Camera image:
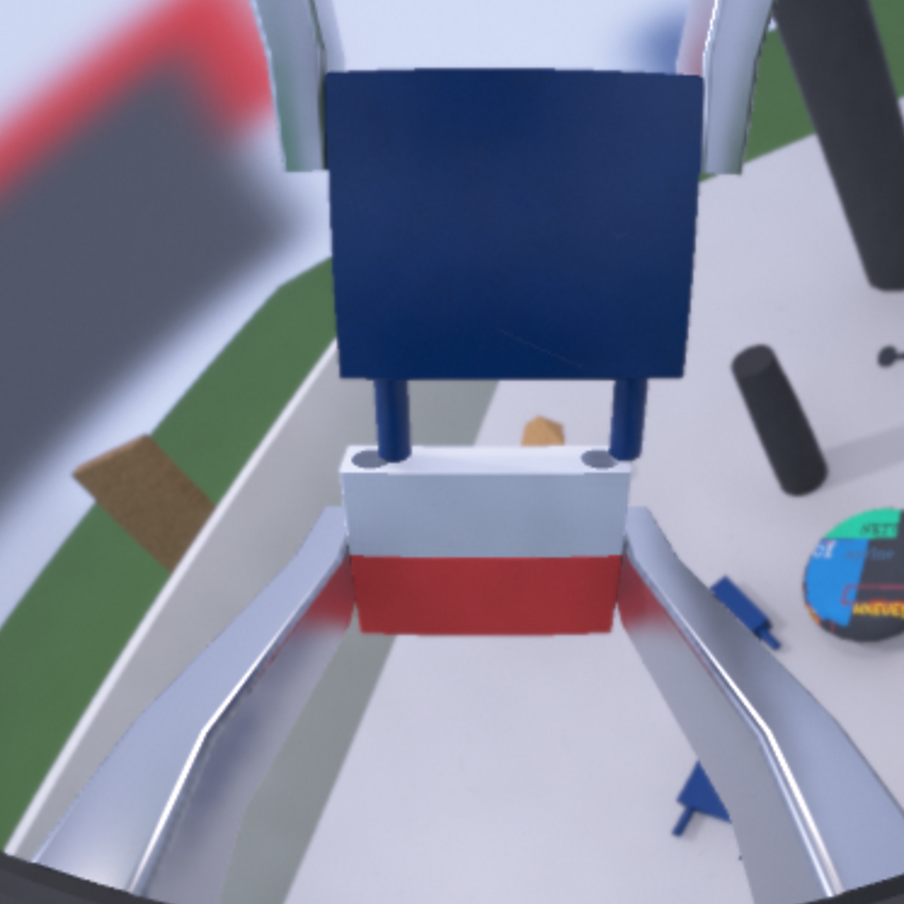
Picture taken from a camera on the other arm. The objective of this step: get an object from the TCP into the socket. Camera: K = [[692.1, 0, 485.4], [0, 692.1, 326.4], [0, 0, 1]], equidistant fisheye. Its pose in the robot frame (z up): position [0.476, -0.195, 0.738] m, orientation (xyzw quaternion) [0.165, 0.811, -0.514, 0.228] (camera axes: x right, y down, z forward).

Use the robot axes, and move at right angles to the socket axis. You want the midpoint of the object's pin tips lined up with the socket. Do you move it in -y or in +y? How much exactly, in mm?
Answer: 0 mm

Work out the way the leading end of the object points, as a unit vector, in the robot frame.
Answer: [0.54, 0.12, -0.83]

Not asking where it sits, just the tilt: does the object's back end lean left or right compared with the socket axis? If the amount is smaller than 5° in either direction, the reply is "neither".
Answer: neither

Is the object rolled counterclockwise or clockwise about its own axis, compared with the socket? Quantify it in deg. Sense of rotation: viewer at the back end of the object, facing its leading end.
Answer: 0°
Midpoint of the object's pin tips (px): [510, 457]
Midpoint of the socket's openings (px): [485, 460]
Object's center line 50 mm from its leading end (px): [514, 148]
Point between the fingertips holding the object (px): [513, 163]
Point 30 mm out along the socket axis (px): [485, 284]
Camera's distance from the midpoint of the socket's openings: 11.6 cm
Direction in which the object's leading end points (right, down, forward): [0.00, 0.95, 0.31]

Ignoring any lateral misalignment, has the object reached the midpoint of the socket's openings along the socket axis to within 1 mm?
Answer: Yes
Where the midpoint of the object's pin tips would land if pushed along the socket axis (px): [510, 459]
